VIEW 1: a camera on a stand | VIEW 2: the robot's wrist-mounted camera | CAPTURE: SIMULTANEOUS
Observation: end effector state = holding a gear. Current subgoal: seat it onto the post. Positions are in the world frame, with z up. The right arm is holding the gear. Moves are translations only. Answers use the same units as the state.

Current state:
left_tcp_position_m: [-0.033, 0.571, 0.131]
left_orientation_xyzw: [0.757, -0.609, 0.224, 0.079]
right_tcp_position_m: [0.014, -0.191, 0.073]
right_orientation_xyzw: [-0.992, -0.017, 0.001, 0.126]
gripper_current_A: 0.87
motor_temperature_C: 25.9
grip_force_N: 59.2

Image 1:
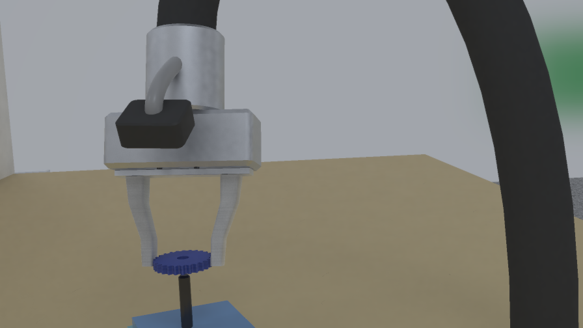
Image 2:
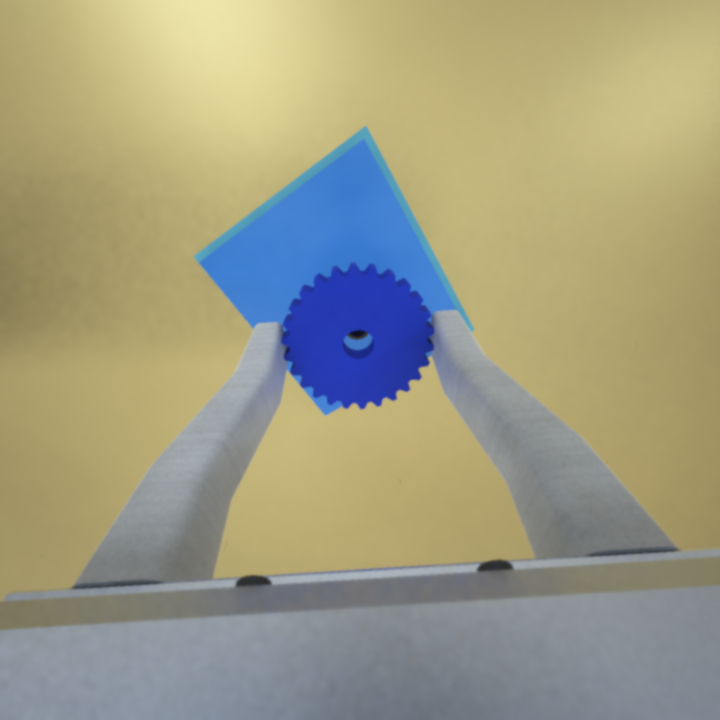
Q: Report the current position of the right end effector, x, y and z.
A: [0.014, -0.191, 0.073]

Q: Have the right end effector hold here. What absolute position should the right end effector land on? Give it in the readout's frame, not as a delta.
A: [0.014, -0.191, 0.073]
